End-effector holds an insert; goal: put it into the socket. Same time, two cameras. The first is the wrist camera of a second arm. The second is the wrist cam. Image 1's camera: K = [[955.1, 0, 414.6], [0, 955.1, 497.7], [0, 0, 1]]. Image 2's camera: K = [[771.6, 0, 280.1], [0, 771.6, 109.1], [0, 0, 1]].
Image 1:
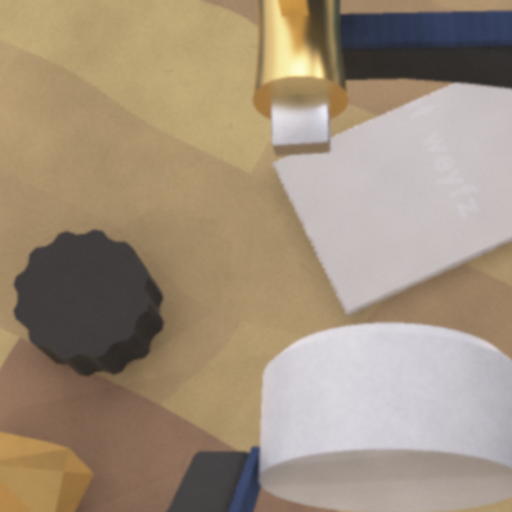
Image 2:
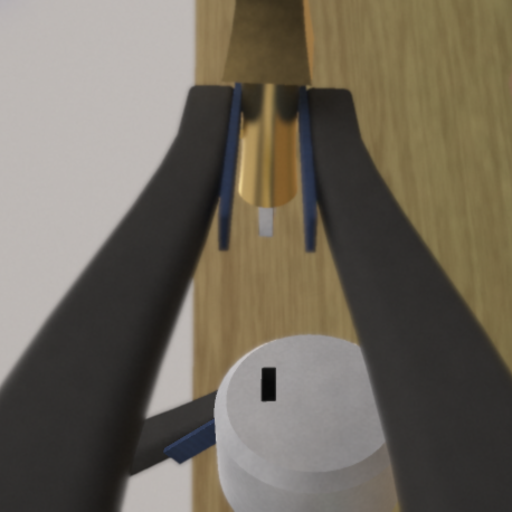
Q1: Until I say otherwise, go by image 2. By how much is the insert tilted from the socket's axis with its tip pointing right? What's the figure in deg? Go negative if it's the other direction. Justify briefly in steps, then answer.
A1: Tip at [267, 224]
30 mm back along its center line: [271, 68]
If it were straight, that would be at [263, 72]
The difference has a component of 7.4 px right
At about 6.19 px/mm, that's 7.4 / 6.19 = 1.2 mm
Its rear end leans asin(1.2 / 30) = 2° that way, so its tip points left
Final answer: -2

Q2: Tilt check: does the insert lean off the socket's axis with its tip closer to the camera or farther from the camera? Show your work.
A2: Tip at [267, 224]
30 mm back along its center line: [271, 68]
If it were straight, that would be at [263, 72]
The difference has a component of 3.9 px farther from the camera
At about 2.61 px/mm, that's 3.9 / 2.61 = 1.5 mm
Its rear end leans asin(1.5 / 30) = 3° that way, so its tip points closer to the camera
Final answer: closer

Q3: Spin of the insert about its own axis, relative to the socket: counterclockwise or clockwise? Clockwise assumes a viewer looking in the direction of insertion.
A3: clockwise

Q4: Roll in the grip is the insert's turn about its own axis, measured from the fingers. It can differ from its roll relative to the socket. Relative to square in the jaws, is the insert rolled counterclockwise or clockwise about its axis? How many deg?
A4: 3 deg clockwise

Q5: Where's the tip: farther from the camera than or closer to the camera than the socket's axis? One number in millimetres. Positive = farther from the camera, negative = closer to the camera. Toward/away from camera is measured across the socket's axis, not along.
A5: 9.9

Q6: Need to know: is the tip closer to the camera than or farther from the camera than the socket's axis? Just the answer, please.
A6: farther
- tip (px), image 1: [301, 149]
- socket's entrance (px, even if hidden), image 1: [371, 346]
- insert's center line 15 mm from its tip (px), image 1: [299, 56]
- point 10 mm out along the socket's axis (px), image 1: [372, 275]
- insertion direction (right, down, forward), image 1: [0.00, 0.97, -0.23]
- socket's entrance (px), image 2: [268, 384]
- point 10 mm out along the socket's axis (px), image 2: [267, 343]
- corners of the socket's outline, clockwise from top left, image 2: [261, 367], [276, 367], [276, 401], [260, 401]
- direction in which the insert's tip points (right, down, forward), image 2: [-0.03, 0.91, 0.42]
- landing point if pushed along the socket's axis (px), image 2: [270, 344]
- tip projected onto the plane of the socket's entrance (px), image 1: [294, 346]
